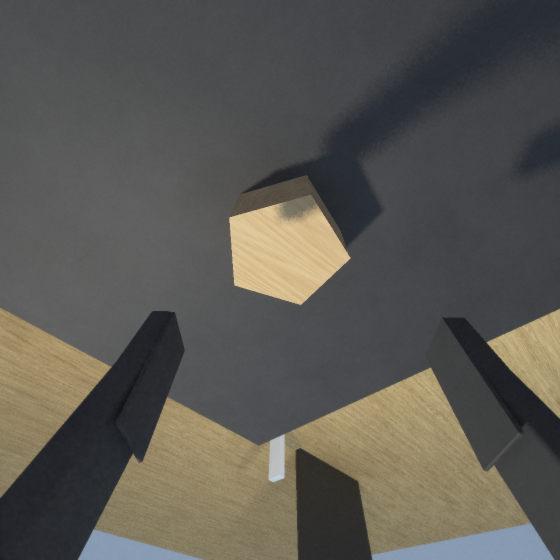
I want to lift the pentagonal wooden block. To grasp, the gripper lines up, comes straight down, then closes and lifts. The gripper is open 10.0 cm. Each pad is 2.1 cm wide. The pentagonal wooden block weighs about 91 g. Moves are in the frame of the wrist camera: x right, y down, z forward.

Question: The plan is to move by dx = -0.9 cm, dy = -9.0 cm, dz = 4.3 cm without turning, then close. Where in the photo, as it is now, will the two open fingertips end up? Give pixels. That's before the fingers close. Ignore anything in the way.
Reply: (192, 152) and (374, 156)

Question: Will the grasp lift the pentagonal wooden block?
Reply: No.
